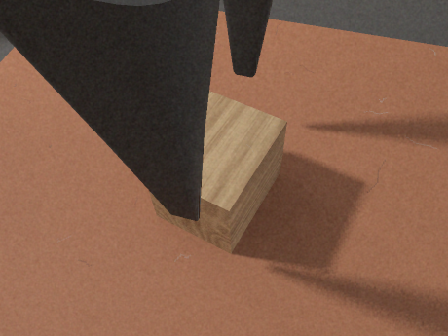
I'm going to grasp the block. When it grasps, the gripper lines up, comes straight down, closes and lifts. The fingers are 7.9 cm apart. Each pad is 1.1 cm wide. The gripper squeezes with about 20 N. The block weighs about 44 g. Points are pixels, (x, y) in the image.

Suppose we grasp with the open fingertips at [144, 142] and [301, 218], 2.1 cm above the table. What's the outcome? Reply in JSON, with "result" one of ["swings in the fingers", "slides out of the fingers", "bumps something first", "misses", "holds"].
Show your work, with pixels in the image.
Way in: clear.
The fingers overlap it by 1.6 cm from their tips.
Width at the pads: 3.9 cm
Once gripped, the pads press on it head-on.
Weight: about 44 g
Center of mass: [219, 170], 0.5 cm horizontally from the middle of where it's gripped
The pads can hold that.
Answer: {"result": "holds"}
